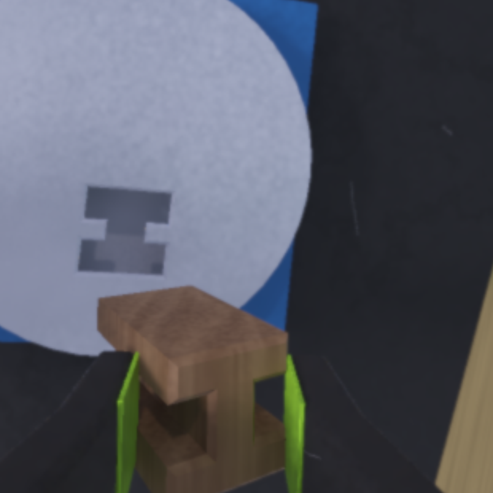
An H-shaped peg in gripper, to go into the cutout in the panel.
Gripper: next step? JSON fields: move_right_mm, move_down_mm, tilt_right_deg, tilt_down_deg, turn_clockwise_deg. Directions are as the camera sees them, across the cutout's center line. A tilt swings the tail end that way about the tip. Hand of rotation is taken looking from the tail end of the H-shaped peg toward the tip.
{"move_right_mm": -3.7, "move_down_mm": -18.6, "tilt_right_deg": -18, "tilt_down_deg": 2, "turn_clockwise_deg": 5}
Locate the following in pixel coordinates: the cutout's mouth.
(125, 232)
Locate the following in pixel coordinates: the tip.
(144, 340)
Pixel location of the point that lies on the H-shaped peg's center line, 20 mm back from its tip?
(178, 370)
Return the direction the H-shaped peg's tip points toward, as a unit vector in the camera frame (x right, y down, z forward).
[-0.51, 0.05, 0.86]
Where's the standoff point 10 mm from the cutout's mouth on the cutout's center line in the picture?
(126, 238)
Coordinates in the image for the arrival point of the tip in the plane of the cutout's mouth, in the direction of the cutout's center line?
(137, 289)
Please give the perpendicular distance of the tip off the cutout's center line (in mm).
19
